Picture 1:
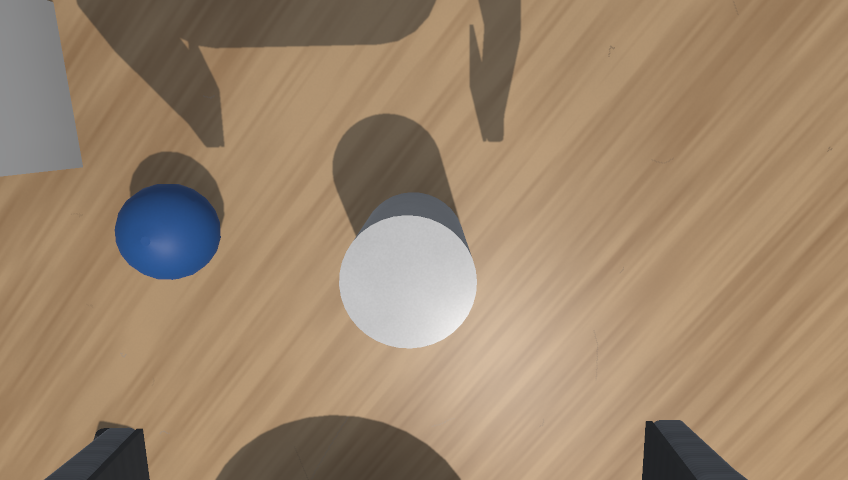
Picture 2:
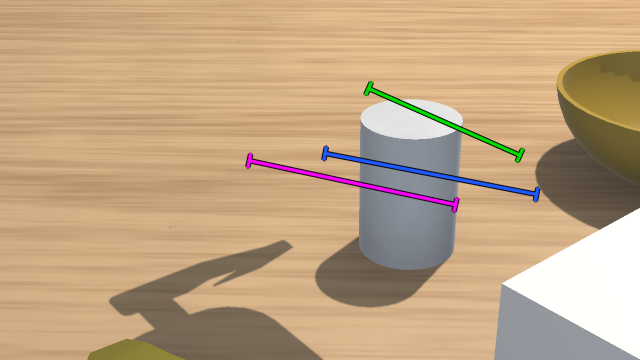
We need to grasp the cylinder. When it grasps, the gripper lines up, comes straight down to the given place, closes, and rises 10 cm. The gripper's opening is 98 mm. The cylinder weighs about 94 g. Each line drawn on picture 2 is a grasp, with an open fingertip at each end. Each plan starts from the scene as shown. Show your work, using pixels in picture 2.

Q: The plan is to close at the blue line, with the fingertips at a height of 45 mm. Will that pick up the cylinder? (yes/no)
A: Open fingertips: (325, 153) and (536, 194)
Way in: clear.
The fingers overlap it by 20 mm from their tips.
Width at the pads: 44 mm
Once gripped, the pads press on it head-on.
Weight: about 94 g
Center of mass: (408, 183), 10 mm horizontally from the middle of where it's gripped
The pads can hold that.
Answer: yes

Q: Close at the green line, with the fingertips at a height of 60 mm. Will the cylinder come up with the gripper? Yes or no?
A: Open fingertips: (368, 88) and (519, 155)
Way in: clear.
The fingers overlap it by 5 mm from their tips.
Width at the pads: 42 mm
Once gripped, the pads press on it about 15° from head-on.
Weight: about 94 g
Center of mass: (408, 183), 14 mm horizontally from the middle of where it's gripped
The pads can hold that.
Answer: Yes
